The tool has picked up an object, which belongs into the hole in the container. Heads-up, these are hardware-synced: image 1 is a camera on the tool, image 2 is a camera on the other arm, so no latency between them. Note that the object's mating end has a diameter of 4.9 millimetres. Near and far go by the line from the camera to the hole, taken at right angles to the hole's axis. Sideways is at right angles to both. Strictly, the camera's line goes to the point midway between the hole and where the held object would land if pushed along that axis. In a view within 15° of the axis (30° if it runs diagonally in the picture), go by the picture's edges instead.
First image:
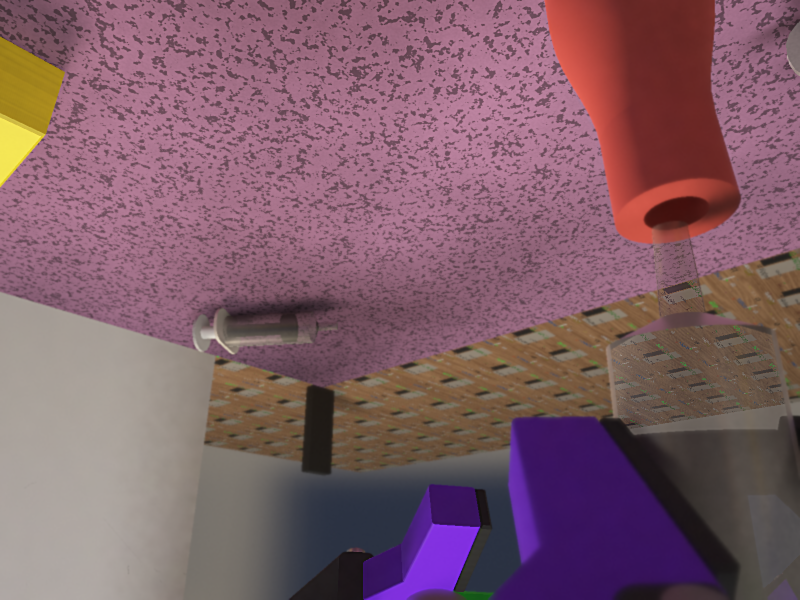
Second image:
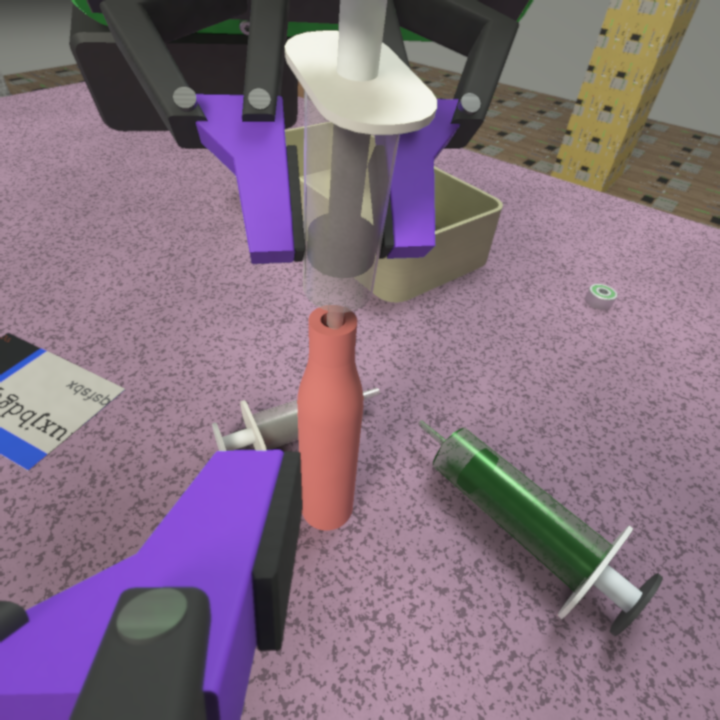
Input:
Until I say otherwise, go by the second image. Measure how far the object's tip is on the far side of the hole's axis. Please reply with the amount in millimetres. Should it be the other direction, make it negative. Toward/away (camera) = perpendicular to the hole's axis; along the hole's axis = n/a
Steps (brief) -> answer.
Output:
The second image: tip at (334, 324), hole at (333, 319)
The first image: tip at (669, 227), hole at (675, 213)
Let g be the gap along the axis, d the offset away from the second image's camera, and s the offset to the right in the second image
s ≈ 0.5 mm
In the second image it looks -1.1 mm out along the axis: 0.77 g + 0.63 d = -1.1
In the first image it looks 1.4 mm out along the axis: 0.87 g - 0.39 d + 0.31 s = 1.4
Solving: g = 0.4 mm, d = -2.3 mm
=> -2.3
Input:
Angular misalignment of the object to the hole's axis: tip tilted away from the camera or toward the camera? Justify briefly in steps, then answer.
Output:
Tip at (334, 324)
50 mm back along its center line: (350, 149)
If it were straight, that would be at (341, 131)
The difference has a component of 14.2 px toward the camera
At about 1.87 px/mm, that's 14.2 / 1.87 = 7.6 mm
Its back end leans asin(7.6 / 50) = 9° that way, so its tip points away from the camera
=> Away
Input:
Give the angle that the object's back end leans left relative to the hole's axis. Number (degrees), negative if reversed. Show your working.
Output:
Tip at (334, 324)
50 mm back along its center line: (350, 149)
If it were straight, that would be at (341, 131)
The difference has a component of 9.1 px right
At about 5.16 px/mm, that's 9.1 / 5.16 = 1.8 mm
Its back end leans asin(1.8 / 50) = 2° that way, so its tip points left
=> -2
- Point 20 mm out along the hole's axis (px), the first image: (715, 378)
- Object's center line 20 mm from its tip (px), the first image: (694, 395)
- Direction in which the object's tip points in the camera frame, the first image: [-0.01, -0.96, 0.28]
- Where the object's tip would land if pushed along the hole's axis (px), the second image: (334, 325)
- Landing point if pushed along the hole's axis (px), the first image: (668, 224)
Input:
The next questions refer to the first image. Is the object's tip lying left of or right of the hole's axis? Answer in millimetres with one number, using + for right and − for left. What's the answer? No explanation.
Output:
-1.0
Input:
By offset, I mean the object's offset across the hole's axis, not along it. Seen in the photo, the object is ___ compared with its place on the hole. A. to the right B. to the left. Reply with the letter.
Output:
B
